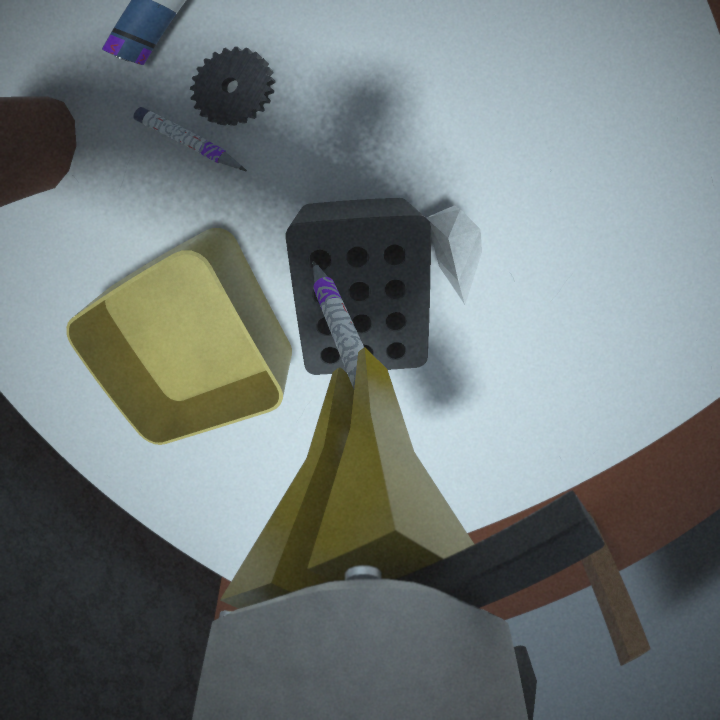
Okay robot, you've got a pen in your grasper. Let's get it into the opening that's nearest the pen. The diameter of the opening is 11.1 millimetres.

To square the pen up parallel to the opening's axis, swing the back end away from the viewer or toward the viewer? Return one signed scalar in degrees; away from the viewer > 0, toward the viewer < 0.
-14.5
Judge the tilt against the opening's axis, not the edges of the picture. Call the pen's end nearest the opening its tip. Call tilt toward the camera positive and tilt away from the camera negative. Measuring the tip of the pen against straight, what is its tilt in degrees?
+14.5°
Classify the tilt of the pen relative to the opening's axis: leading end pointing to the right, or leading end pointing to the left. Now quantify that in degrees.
left, 21.1 degrees
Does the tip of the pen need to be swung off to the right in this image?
Yes.
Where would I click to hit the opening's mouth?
[319, 260]
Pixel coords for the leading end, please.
[313, 261]
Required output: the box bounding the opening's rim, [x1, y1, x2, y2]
[308, 250, 330, 270]
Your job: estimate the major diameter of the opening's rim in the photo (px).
22 px
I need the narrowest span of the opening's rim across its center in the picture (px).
20 px
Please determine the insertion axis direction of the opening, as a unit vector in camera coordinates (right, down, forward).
[-0.04, -0.54, 0.84]
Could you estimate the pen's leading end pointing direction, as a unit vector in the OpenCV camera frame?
[-0.33, -0.74, 0.58]
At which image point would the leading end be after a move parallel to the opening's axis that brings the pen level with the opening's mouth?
[313, 261]
